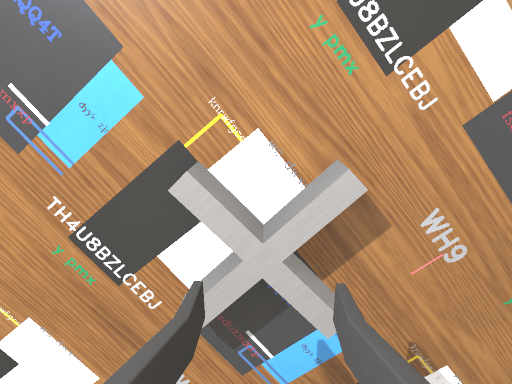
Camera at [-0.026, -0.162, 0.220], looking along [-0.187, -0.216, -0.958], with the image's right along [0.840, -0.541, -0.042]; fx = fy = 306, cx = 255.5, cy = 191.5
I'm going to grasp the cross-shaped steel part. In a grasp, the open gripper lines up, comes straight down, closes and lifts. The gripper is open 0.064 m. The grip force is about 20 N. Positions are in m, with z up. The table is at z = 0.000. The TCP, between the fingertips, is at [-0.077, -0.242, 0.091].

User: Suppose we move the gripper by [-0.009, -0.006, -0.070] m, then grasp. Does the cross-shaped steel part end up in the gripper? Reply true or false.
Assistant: true

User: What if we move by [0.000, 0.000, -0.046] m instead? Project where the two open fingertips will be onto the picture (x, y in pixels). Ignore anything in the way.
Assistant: [218, 255] and [319, 256]

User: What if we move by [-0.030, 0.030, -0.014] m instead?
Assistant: [132, 267] and [251, 268]

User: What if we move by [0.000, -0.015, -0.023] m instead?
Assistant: [226, 294] and [338, 296]

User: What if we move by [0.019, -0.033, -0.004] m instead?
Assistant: [272, 326] and [397, 329]
